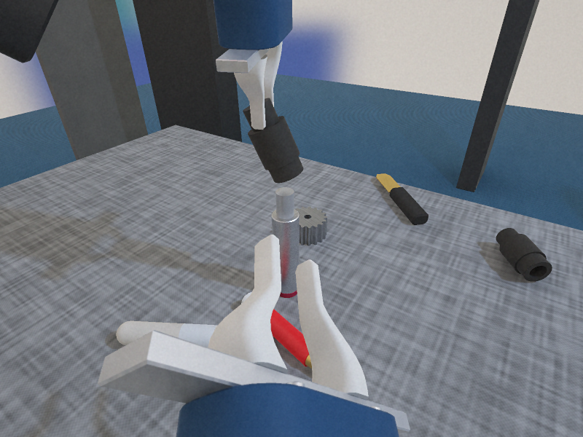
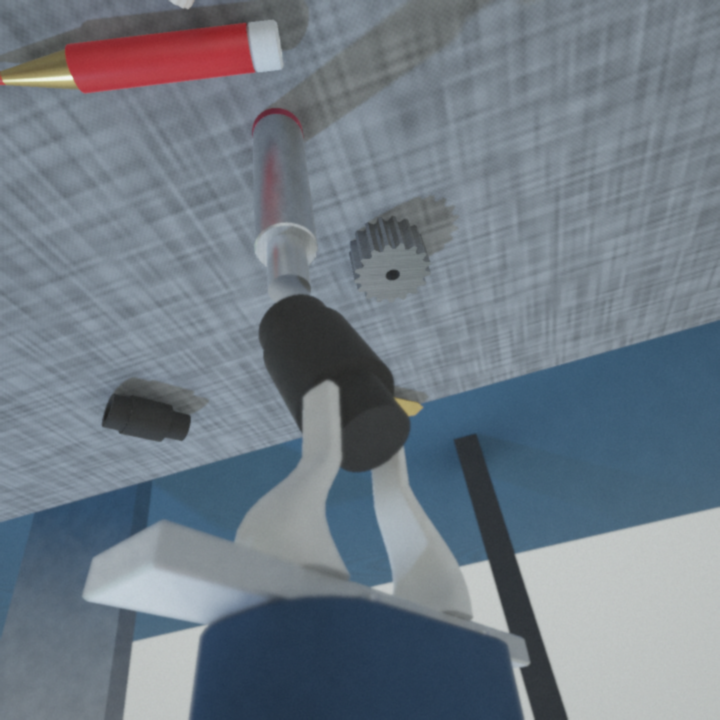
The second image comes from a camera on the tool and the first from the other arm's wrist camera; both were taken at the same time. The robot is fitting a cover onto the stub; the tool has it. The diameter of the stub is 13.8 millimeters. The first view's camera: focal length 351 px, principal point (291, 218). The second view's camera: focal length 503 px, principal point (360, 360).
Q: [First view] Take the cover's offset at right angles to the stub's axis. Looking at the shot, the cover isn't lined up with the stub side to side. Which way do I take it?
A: Left
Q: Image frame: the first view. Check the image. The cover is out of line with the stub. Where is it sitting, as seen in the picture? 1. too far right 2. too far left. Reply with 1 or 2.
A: 1
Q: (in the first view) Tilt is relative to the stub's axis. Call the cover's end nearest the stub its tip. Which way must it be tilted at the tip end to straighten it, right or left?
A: left
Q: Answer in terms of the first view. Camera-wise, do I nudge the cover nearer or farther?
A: nearer
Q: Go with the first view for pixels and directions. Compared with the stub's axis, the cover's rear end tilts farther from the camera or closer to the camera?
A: farther
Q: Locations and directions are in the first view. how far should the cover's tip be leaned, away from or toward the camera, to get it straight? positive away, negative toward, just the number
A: +6°
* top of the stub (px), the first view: (284, 191)
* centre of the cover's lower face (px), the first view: (288, 174)
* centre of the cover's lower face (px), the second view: (295, 328)
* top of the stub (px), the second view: (289, 290)
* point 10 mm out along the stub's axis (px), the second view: (291, 312)
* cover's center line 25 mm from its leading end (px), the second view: (325, 371)
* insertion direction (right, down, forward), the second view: [-0.14, -0.78, 0.61]
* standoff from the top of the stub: 12.5 mm
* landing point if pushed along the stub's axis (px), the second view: (292, 300)
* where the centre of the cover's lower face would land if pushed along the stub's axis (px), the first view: (288, 189)
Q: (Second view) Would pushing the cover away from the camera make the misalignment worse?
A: Yes
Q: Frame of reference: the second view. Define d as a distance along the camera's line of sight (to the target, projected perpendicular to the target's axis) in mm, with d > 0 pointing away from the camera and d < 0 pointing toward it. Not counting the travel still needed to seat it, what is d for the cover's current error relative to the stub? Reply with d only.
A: 4.4
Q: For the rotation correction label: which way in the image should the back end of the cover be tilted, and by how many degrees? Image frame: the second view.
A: Left, 17°
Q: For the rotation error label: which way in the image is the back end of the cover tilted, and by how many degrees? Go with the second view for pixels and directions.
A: Right, 17°
